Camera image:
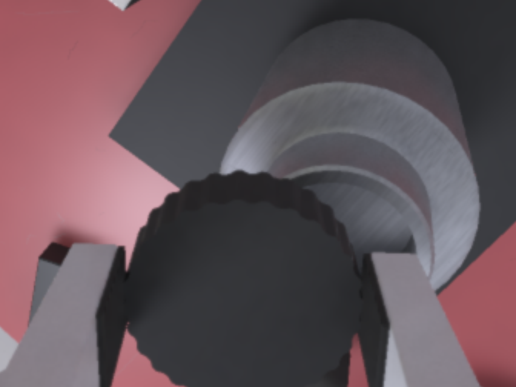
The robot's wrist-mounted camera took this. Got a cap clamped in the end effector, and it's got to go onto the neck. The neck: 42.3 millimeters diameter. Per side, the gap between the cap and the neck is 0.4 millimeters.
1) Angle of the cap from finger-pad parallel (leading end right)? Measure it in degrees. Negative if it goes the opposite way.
0
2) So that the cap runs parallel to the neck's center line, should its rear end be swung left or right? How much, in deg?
11° left
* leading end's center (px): (243, 270)
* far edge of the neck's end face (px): (316, 325)
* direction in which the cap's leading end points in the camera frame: [0.03, -0.32, 0.95]
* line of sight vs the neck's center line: 32°
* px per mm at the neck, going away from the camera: 3.9
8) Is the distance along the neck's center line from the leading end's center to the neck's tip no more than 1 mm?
no
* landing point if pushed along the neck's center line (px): (253, 241)
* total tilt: 11°
